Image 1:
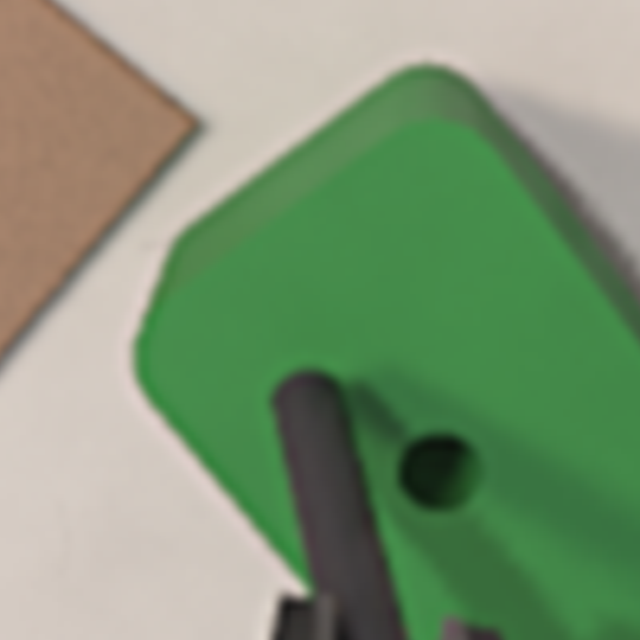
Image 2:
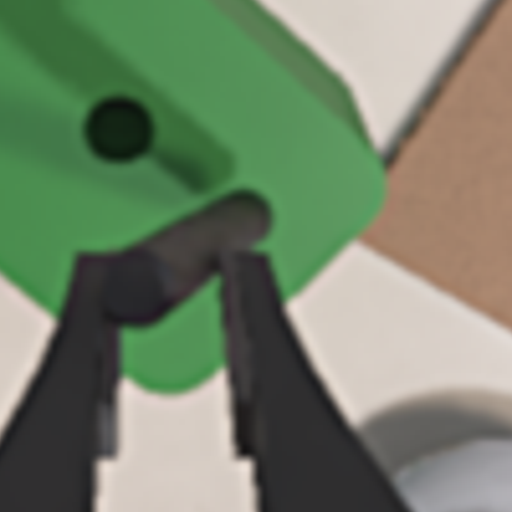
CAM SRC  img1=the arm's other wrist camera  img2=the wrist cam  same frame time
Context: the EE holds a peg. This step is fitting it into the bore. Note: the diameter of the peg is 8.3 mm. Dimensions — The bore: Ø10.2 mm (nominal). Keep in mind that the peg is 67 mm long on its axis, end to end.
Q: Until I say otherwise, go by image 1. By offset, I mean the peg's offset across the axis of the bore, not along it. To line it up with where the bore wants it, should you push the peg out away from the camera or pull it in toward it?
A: Push out
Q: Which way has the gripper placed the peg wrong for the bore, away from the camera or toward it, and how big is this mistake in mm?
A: Toward the camera, 12 mm.
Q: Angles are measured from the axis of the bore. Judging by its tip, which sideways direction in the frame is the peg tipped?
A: Left
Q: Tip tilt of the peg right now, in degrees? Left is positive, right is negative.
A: +10°
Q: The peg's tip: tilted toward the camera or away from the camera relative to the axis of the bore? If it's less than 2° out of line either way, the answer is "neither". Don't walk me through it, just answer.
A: Toward
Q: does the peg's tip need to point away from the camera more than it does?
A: yes
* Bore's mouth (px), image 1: (439, 472)
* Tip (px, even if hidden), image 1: (306, 393)
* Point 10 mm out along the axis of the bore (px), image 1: (441, 504)
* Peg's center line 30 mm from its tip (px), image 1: (348, 565)
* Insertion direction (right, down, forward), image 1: [0.00, -0.43, 0.90]
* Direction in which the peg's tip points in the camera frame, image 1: [-0.17, -0.66, 0.73]
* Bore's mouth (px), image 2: (118, 130)
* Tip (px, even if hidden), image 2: (245, 217)
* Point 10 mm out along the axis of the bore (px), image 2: (117, 153)
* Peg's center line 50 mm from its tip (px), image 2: (168, 267)
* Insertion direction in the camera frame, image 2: [0.00, -0.40, 0.92]
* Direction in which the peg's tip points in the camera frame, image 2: [0.22, -0.16, 0.96]
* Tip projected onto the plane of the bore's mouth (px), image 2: (242, 195)
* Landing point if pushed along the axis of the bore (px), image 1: (308, 369)
